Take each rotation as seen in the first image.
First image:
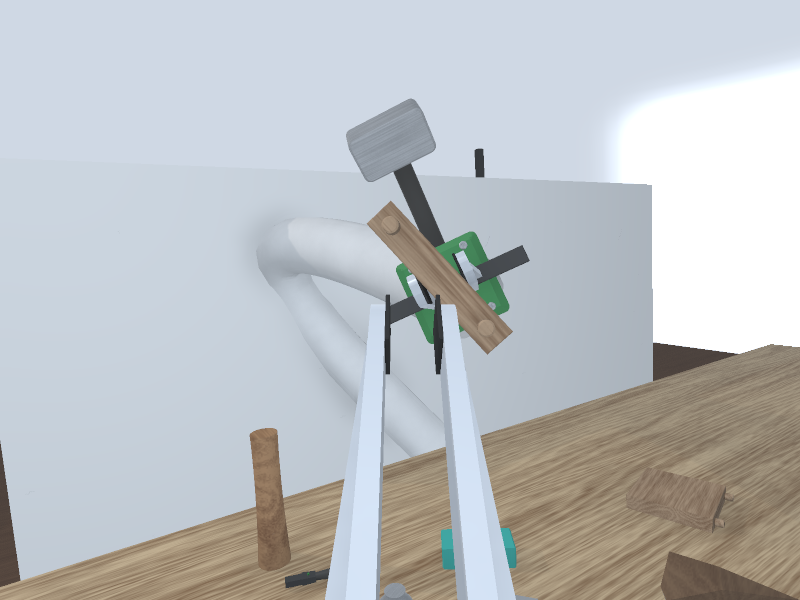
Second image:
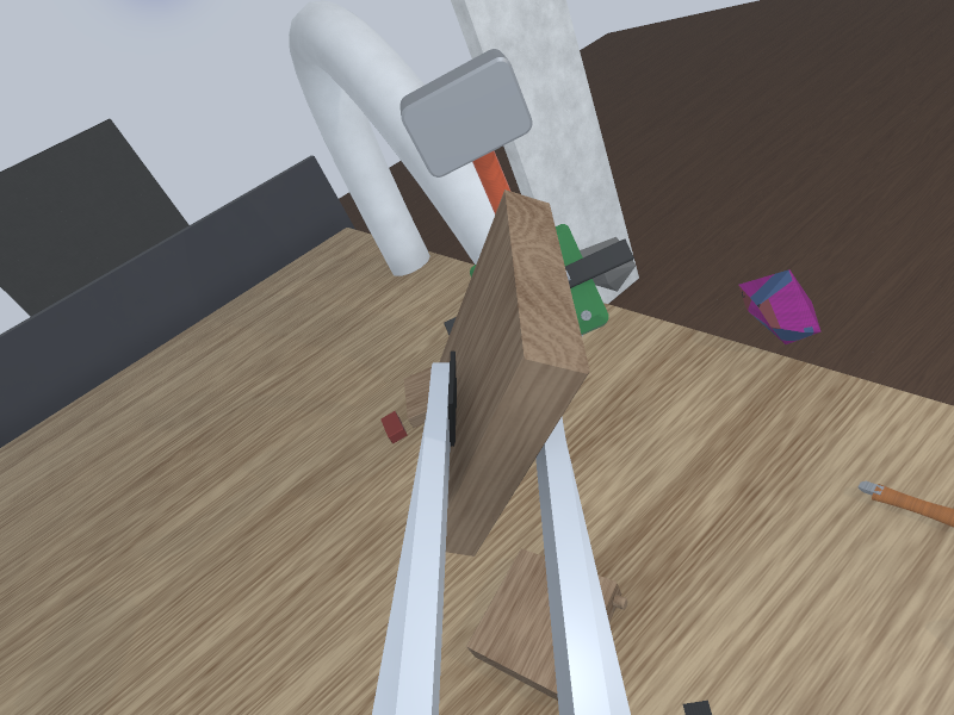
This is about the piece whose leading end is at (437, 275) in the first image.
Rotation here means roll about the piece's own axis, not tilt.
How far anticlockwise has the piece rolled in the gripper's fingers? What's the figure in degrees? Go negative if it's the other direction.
18
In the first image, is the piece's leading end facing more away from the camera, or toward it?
toward
